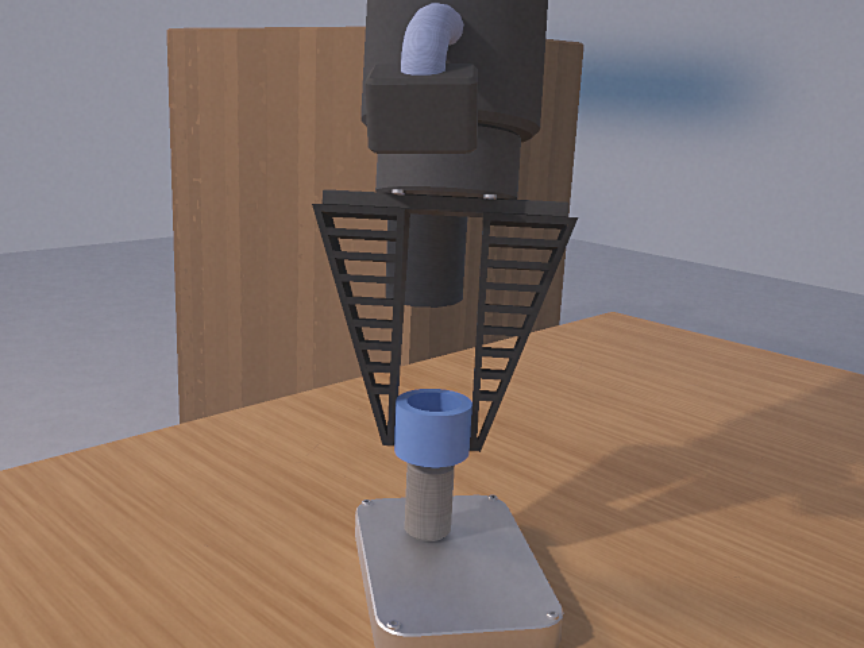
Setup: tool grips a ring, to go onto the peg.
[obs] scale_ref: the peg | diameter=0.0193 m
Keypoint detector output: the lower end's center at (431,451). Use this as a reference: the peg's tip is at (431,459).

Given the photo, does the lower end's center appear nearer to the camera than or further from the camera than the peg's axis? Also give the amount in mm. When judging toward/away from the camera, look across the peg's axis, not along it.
0 mm

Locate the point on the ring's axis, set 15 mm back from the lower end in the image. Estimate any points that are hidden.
(433,417)

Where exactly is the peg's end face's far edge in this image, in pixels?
(431,452)

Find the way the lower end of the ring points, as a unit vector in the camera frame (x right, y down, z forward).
[-0.04, 0.96, 0.27]

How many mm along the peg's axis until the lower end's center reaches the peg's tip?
4 mm

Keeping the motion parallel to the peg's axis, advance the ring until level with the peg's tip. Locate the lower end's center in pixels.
(431,459)
